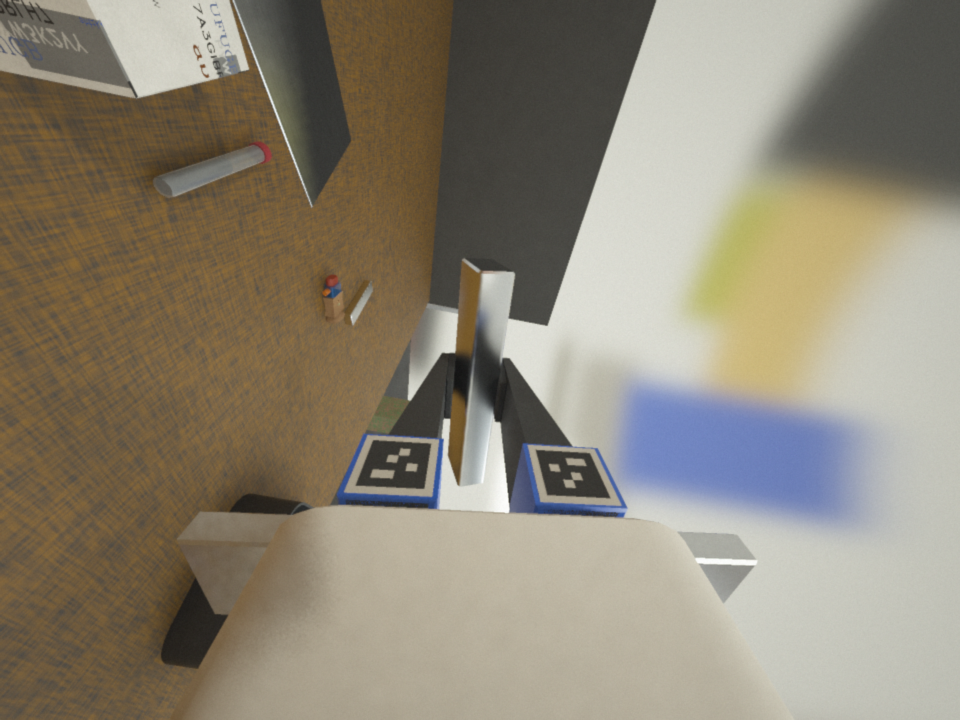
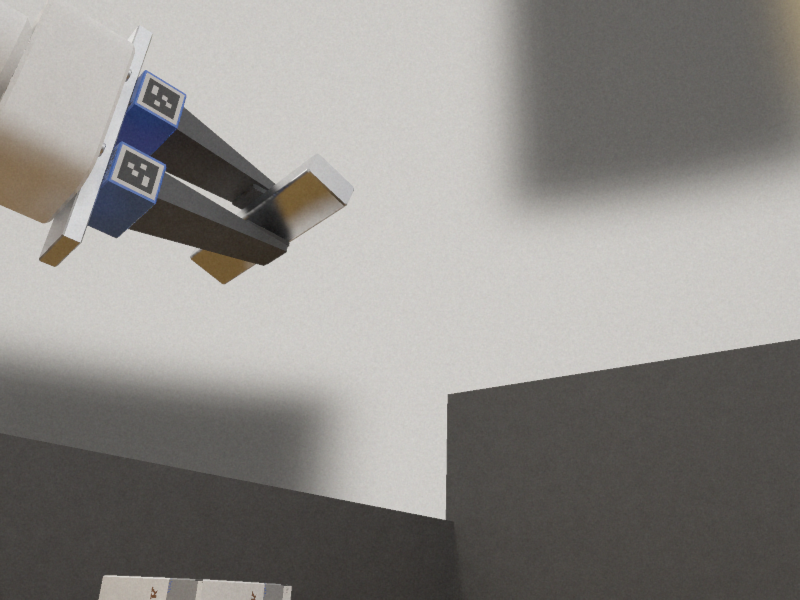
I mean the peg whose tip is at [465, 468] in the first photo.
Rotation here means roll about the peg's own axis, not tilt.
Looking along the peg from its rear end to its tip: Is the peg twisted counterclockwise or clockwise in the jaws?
Counterclockwise
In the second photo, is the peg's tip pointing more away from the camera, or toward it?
Toward
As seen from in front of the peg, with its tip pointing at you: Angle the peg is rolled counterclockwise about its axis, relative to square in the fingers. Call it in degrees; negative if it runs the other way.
-16
